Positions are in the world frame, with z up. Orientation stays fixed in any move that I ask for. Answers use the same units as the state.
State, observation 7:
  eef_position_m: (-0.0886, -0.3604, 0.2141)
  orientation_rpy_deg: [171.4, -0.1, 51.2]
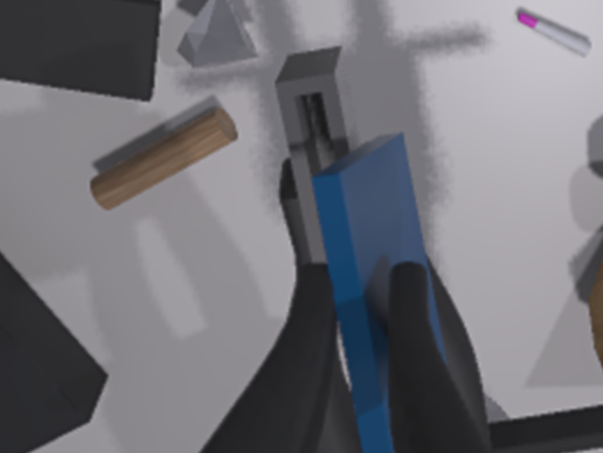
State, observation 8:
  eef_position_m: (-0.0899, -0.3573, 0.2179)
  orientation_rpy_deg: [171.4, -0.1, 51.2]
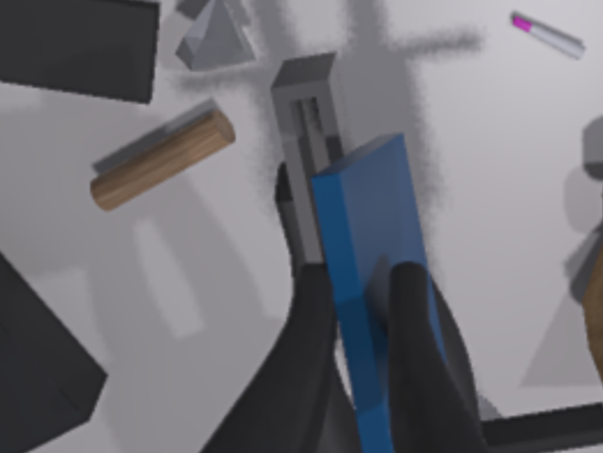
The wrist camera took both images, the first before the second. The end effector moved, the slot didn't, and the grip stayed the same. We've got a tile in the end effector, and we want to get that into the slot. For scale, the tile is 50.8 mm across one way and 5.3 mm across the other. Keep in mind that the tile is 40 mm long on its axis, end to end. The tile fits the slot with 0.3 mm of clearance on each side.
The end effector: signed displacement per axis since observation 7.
(-0.0013, 0.0031, 0.0038)
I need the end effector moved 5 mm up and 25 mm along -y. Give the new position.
(-0.0899, -0.3823, 0.2229)
